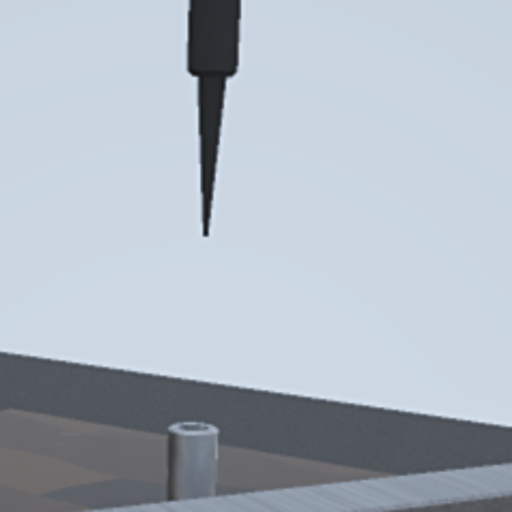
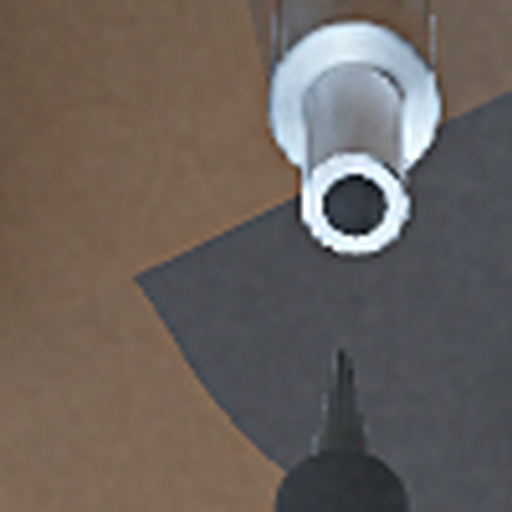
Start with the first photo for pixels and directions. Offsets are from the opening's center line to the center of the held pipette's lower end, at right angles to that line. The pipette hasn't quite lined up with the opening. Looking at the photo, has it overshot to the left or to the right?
It has overshot to the right.
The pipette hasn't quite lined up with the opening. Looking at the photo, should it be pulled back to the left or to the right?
It should be pulled back to the left.
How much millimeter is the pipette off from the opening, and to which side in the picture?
0.9 mm to the right
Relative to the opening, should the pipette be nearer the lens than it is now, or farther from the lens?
Farther
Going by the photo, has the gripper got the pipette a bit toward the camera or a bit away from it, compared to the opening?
A bit toward the camera, 0.8 mm.
